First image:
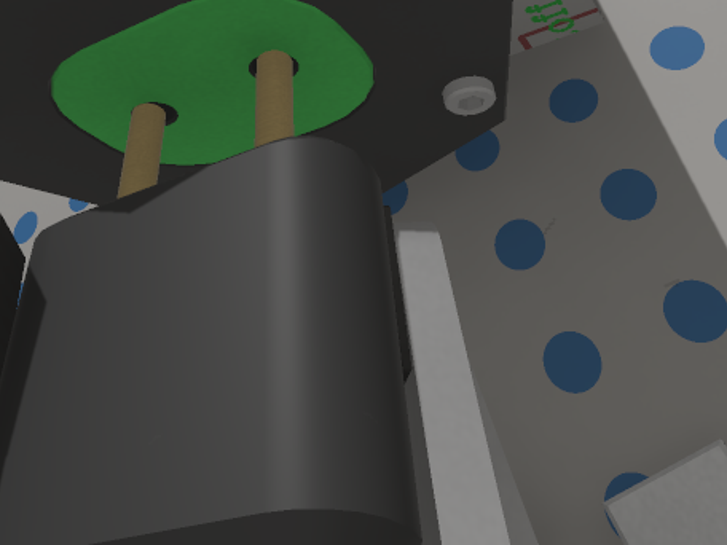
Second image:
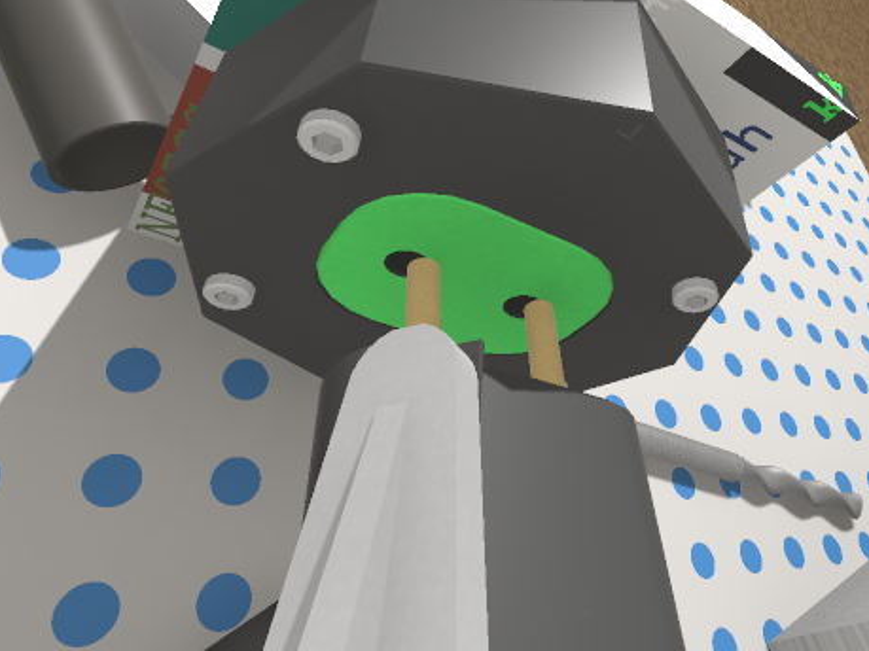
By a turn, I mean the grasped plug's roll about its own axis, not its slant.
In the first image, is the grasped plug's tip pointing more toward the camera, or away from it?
away

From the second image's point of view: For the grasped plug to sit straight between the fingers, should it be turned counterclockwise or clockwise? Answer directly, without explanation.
clockwise

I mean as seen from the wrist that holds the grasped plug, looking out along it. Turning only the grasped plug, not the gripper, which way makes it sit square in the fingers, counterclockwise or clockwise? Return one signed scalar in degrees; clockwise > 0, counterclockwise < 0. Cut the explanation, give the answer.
32
